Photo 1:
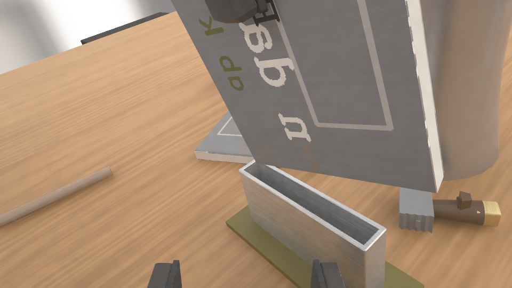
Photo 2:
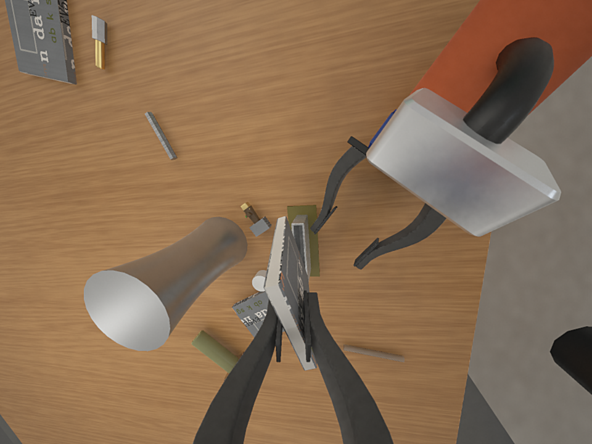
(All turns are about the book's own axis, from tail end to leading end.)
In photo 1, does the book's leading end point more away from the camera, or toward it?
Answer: away
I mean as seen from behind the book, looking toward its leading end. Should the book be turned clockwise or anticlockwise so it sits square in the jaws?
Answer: clockwise
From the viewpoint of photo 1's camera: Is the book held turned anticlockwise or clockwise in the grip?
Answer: anticlockwise
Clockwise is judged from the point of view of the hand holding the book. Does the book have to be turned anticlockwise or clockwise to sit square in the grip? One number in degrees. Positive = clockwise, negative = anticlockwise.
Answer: 17.8
